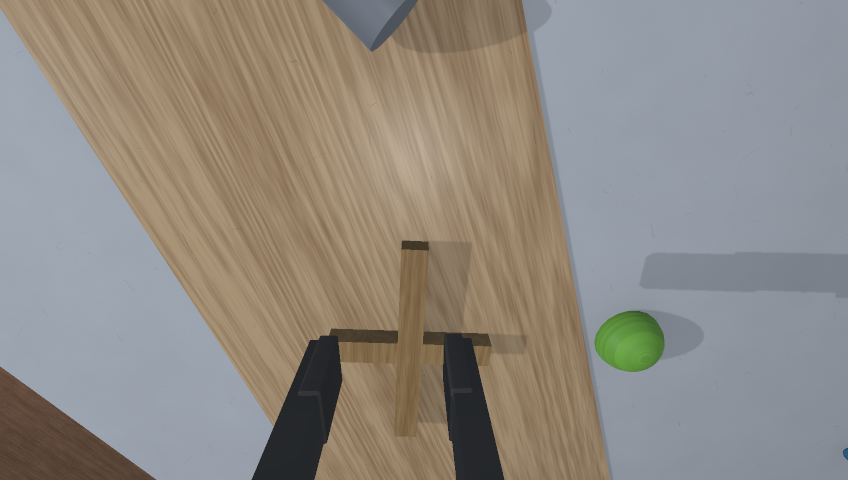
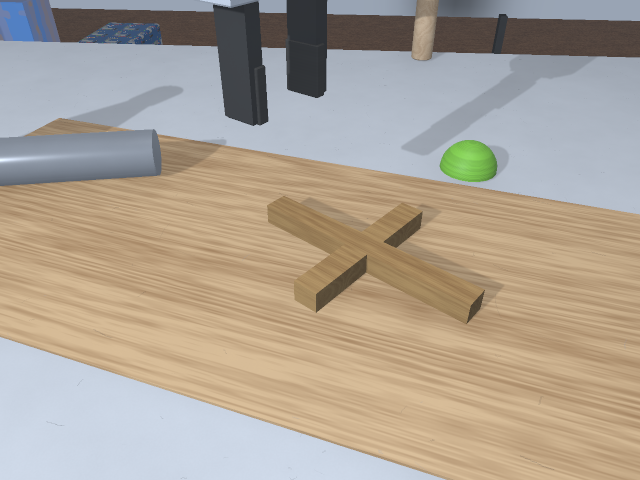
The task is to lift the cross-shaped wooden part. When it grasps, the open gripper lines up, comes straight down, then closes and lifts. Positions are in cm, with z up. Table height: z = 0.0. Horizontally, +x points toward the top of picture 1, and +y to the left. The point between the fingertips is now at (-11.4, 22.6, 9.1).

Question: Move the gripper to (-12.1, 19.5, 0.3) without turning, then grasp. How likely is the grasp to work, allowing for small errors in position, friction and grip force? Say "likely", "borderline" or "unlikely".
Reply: unlikely

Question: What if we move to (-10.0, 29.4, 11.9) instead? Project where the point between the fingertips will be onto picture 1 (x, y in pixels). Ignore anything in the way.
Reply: (175, 386)

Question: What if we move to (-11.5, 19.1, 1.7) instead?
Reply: (455, 276)
